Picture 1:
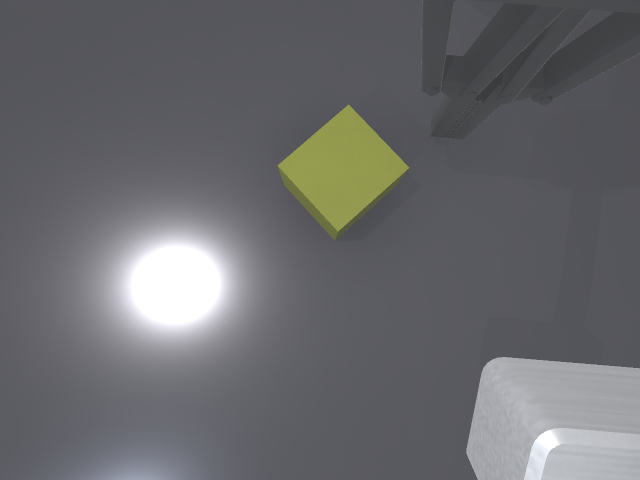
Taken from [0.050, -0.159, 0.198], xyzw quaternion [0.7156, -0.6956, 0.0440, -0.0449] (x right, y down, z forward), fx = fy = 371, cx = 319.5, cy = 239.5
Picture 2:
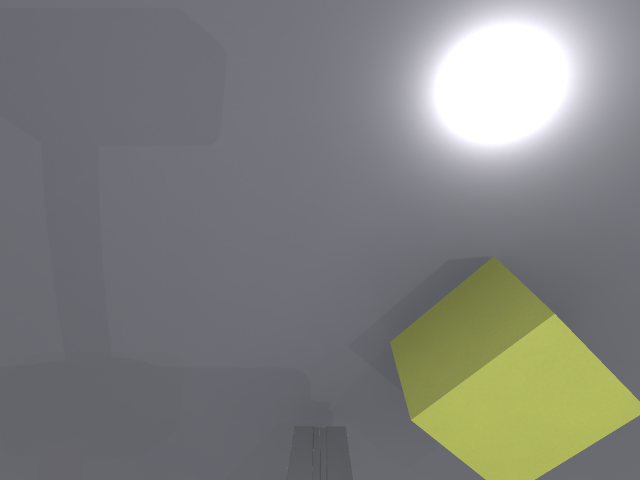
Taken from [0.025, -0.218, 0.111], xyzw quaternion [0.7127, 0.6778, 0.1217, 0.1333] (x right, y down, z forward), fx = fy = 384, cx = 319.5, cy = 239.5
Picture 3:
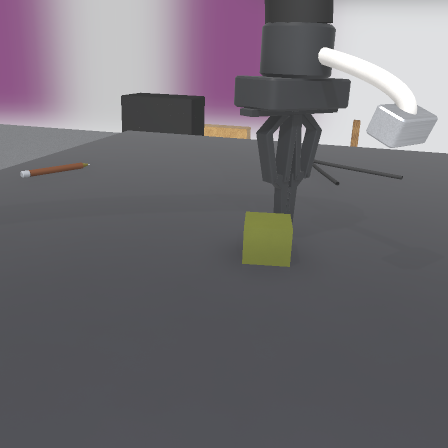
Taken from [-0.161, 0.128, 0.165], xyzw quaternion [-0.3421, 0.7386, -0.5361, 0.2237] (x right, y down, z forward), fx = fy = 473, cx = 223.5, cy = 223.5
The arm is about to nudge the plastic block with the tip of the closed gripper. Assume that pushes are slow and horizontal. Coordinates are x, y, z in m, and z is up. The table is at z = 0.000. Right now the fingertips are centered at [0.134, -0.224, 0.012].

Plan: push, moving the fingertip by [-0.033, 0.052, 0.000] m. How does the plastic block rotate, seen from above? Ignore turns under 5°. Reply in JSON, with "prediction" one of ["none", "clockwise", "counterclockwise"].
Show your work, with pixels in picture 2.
The push goes from [320, 438] to [483, 353].
In picture 2, it goes mostly right.
The center of mass is at [500, 371]. Projected to the push's height, it's at [493, 360].
The push's line passes above the center of mass.
Pushing right, above the center of mass, turns it clockwise.
Answer: {"prediction": "clockwise"}
